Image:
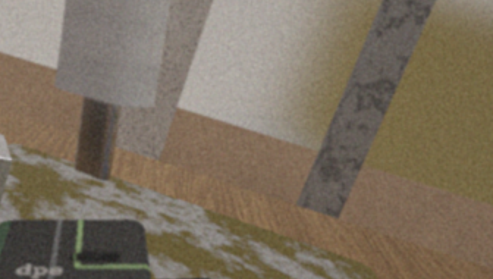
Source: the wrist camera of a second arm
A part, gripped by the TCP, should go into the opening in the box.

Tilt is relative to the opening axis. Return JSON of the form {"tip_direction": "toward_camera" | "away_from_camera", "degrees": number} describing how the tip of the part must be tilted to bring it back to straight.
{"tip_direction": "away_from_camera", "degrees": 5.3}

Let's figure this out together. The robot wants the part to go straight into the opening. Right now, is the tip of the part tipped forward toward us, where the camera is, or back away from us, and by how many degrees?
Forward toward us, 5.3 degrees.

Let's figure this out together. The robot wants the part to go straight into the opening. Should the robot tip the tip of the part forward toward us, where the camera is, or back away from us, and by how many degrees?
Back away from us, 5.3 degrees.

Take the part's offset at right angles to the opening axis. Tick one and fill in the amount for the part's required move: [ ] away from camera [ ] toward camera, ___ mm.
Toward camera, 2.8 mm

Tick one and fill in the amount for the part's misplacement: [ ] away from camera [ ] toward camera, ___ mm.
Away from camera, 2.8 mm

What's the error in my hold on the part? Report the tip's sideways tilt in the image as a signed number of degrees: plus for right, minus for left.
-9.3°

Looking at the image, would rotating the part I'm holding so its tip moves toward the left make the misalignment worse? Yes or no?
Yes

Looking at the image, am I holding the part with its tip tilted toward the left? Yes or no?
Yes
